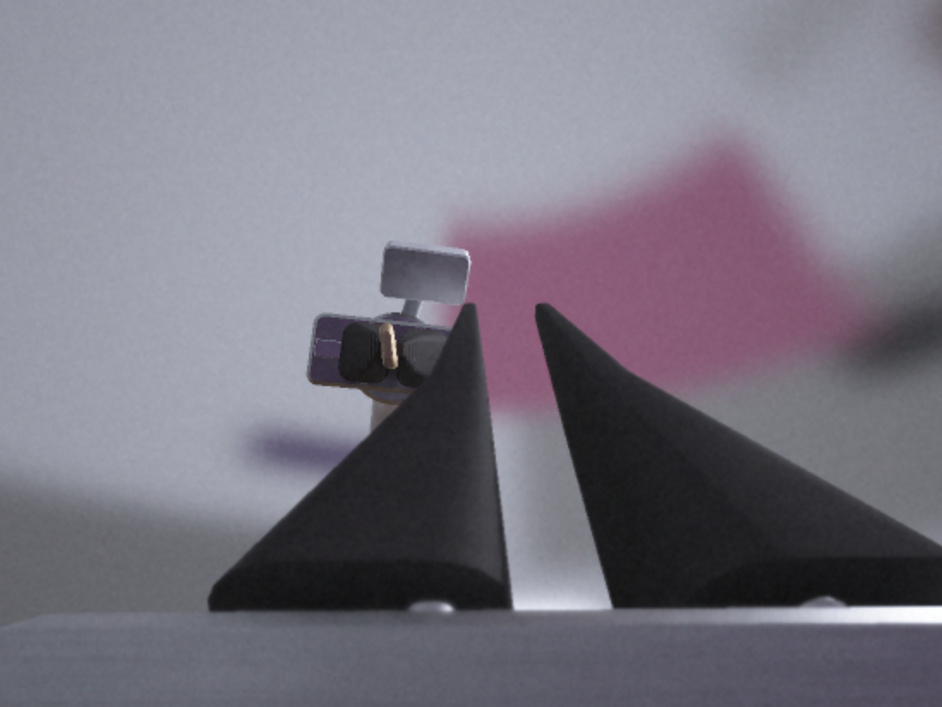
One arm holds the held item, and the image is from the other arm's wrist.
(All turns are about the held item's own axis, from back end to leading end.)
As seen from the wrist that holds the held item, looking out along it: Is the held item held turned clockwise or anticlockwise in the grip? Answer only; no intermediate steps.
clockwise
